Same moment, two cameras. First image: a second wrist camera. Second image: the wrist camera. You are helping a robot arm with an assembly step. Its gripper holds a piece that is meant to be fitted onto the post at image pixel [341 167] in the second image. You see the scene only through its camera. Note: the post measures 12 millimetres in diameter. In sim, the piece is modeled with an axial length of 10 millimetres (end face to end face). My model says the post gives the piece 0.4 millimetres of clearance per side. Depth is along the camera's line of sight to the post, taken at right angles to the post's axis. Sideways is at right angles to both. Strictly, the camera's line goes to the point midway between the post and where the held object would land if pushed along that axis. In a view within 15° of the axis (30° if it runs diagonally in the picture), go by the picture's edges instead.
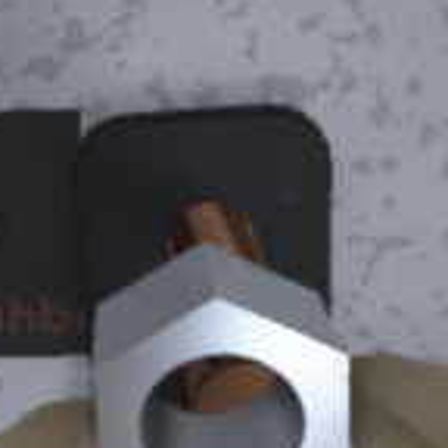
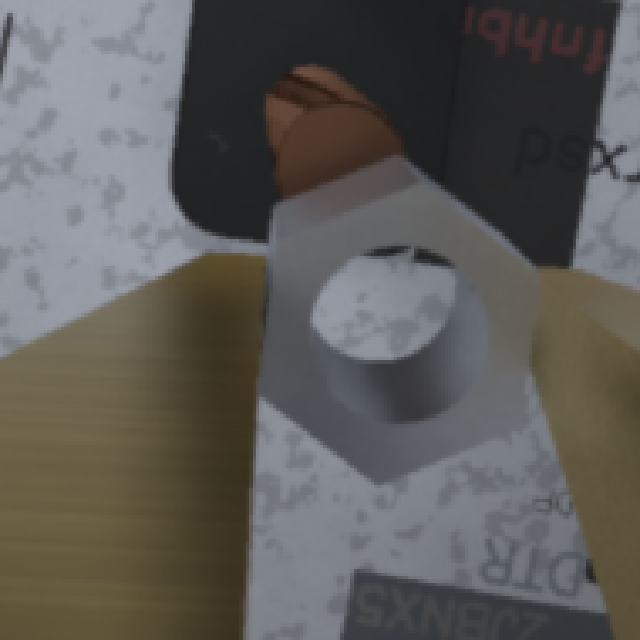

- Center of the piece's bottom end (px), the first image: (208, 353)
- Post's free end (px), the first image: (251, 412)
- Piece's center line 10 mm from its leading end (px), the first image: (221, 424)
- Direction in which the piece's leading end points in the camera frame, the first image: [0.02, -0.29, 0.96]
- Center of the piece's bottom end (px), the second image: (378, 284)
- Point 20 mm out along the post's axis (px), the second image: (375, 228)
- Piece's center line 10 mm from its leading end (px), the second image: (398, 334)
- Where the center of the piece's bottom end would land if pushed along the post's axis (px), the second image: (373, 273)
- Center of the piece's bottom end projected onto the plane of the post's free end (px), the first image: (205, 335)
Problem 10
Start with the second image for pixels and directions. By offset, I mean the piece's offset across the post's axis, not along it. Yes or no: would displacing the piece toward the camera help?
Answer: Yes
